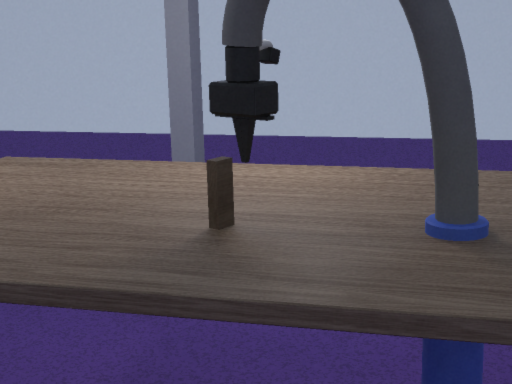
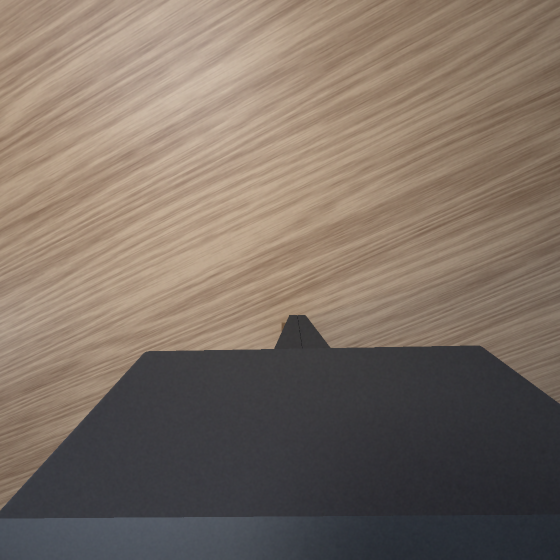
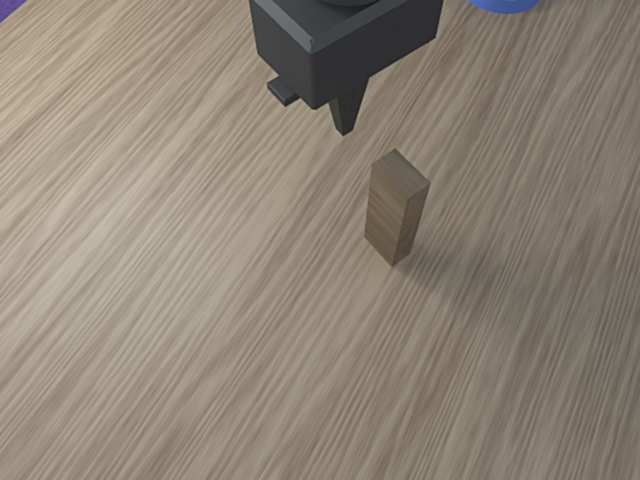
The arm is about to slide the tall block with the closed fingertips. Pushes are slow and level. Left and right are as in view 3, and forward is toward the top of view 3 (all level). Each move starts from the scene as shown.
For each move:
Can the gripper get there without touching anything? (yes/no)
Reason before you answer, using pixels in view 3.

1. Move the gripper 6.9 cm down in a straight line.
Path of the gripper's tip: (344, 130) to (342, 182)
Height above the table: 9.0 cm to 2.2 cm
Nothing is in the way.
Answer: yes

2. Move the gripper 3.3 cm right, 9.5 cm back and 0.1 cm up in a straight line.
Path of the gripper's tip: (344, 130) to (398, 245)
Height above the table: 9.0 cm to 9.1 cm
After 4.0 cm, a finger hits the tall block at (378, 160).
Answer: no

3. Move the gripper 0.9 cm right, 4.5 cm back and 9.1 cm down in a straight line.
Path of the gripper's tip: (344, 130) to (354, 242)
Height above the table: 9.0 cm to -0.1 cm
After 6.4 cm, the body of the gripper hits the tall block at (371, 163).
Answer: no

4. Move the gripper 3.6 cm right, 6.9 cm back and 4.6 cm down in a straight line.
Path of the gripper's tip: (344, 130) to (393, 243)
Height above the table: 9.0 cm to 4.4 cm
After 4.3 cm, a finger hits the tall block at (377, 160).
Answer: no
